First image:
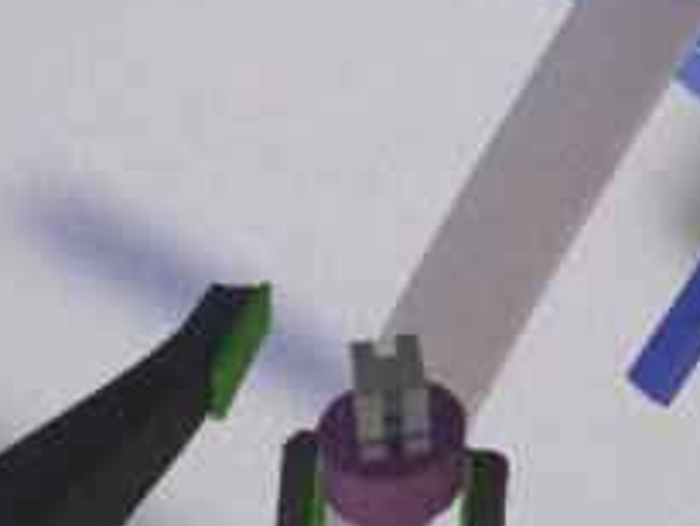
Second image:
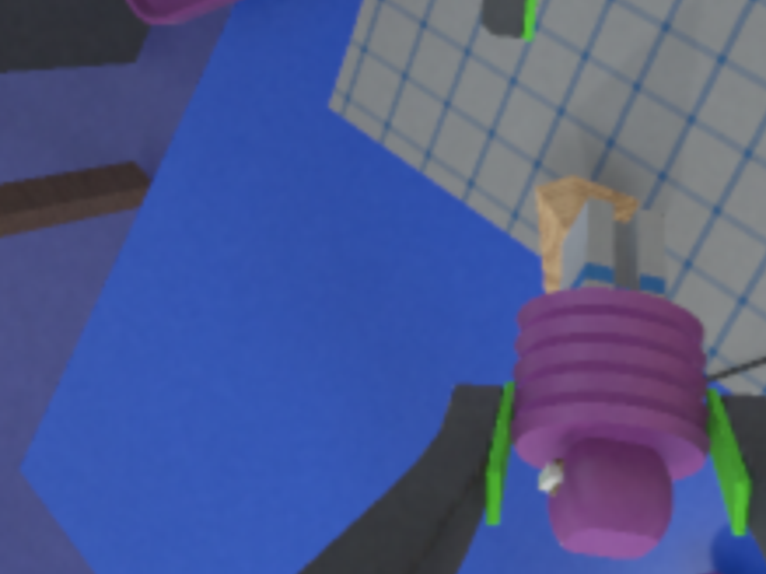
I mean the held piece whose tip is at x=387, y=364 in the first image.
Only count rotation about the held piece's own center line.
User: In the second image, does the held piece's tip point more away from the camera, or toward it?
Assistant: away

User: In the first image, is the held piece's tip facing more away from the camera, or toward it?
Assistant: toward

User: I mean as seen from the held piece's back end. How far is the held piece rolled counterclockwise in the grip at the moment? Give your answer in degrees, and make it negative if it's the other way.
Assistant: -18

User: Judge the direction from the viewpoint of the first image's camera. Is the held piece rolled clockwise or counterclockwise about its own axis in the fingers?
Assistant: counterclockwise
